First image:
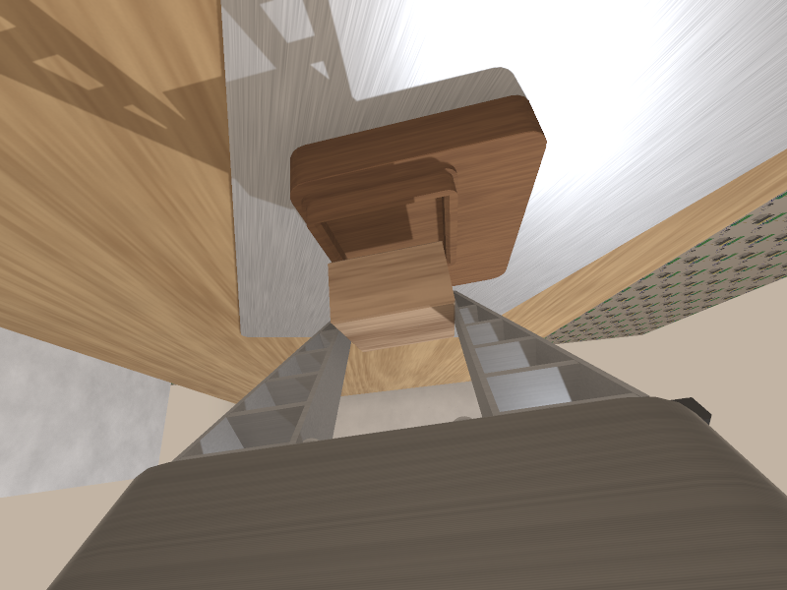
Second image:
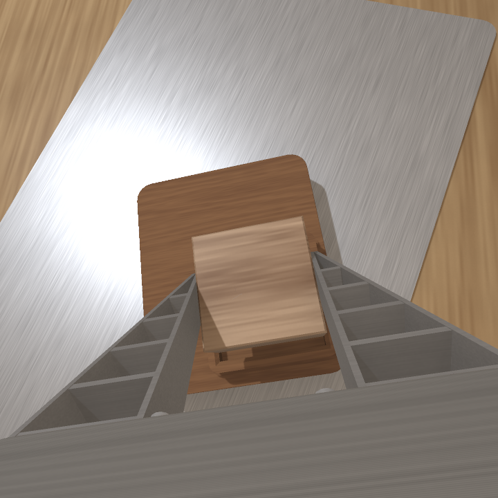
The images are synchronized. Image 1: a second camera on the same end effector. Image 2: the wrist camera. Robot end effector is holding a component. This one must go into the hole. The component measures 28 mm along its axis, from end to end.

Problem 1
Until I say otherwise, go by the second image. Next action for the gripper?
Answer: It's lined up and straight, so guide it straight in.
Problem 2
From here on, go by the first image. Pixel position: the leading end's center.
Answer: (393, 276)
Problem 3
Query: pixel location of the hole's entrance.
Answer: (391, 246)
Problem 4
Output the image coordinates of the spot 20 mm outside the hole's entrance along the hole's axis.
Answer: (397, 281)
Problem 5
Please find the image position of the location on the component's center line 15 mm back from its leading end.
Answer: (397, 305)
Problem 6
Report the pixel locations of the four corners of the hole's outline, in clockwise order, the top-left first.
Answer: (319, 225), (444, 199), (446, 262), (354, 280)
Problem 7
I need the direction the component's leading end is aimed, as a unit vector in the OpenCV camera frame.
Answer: [-0.12, -0.90, 0.41]
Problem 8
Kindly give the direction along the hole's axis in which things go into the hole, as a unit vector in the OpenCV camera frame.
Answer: [-0.12, -0.90, 0.41]
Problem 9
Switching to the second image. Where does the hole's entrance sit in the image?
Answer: (263, 300)
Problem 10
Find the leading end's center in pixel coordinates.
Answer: (262, 293)
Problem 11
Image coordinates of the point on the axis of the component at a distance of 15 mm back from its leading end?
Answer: (258, 287)
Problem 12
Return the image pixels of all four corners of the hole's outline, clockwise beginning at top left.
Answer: (207, 259), (305, 241), (326, 345), (219, 361)
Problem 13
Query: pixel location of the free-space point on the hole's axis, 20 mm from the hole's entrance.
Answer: (258, 293)
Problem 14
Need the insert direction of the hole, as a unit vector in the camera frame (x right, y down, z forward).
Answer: [0.15, 0.27, 0.95]
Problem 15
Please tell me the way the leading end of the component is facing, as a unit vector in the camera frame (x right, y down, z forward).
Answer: [0.15, 0.27, 0.95]
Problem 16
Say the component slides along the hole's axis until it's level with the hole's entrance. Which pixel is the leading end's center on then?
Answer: (266, 298)
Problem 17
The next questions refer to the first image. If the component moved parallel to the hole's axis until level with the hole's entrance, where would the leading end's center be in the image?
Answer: (389, 247)
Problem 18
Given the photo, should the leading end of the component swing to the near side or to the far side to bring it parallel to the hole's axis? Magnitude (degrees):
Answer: 0°
